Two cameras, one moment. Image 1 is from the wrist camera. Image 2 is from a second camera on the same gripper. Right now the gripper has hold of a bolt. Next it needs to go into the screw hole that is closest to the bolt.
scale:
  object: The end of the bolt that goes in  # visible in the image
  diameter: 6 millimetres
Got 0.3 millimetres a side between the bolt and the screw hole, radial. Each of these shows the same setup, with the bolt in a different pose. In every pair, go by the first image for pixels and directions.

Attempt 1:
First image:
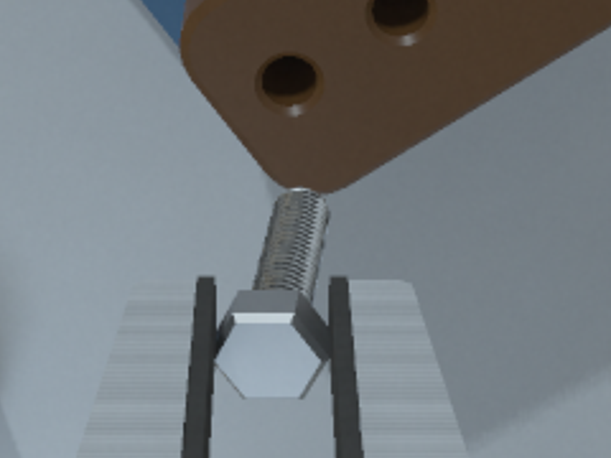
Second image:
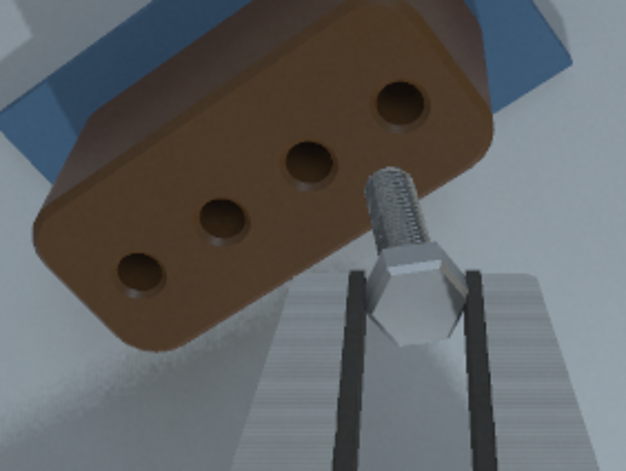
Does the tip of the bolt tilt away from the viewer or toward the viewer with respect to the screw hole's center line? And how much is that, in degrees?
1° toward
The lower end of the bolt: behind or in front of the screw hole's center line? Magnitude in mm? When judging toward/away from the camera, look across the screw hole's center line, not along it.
1.9 mm behind
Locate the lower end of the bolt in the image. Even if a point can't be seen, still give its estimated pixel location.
[301, 211]

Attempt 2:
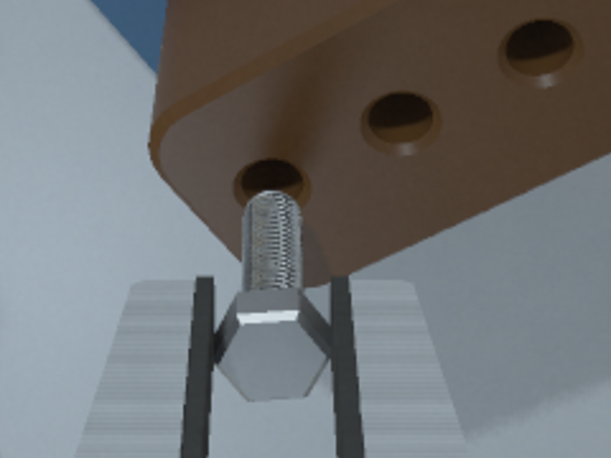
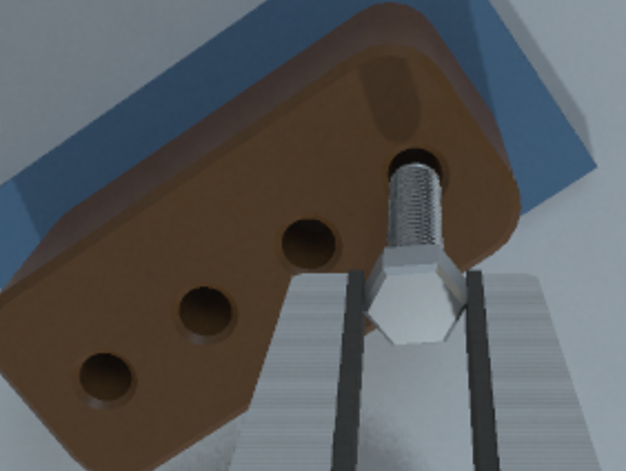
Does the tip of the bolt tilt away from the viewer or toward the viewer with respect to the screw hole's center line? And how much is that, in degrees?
12° away
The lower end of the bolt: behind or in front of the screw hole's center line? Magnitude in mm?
0.1 mm behind
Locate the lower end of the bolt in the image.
[272, 214]
